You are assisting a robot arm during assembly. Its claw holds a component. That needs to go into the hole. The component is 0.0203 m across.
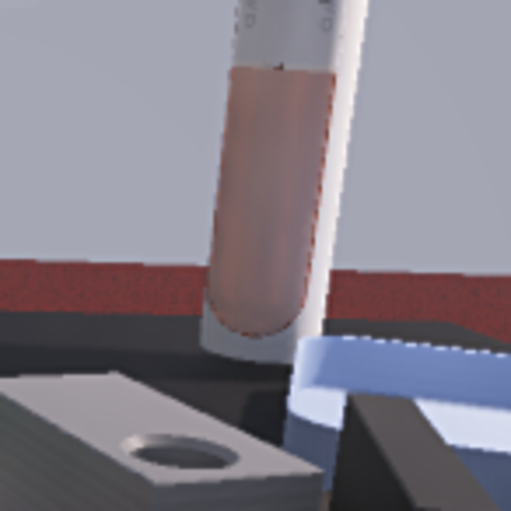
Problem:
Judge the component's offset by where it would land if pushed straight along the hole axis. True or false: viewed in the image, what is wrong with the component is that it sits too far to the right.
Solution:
True
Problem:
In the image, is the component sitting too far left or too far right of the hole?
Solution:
Right
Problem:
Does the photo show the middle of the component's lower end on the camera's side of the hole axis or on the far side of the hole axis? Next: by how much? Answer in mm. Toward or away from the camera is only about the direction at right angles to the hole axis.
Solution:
Hard to tell from this view: somewhere between 1.0 mm to the far side and 12.0 mm to the far side. A closer look or another angle would help.
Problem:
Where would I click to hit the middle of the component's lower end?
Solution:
[251, 335]
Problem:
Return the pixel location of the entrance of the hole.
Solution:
[179, 451]
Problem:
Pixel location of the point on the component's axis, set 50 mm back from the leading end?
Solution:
[281, 88]
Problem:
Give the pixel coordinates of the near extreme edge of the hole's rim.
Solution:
[177, 465]
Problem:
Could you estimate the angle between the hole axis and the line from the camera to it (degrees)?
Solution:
74°
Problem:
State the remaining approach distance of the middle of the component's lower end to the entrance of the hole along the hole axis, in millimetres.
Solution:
25.1 mm
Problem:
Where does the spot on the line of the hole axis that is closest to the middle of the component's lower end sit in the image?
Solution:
[193, 334]
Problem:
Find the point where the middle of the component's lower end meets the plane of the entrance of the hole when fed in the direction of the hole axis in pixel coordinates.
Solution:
[236, 451]
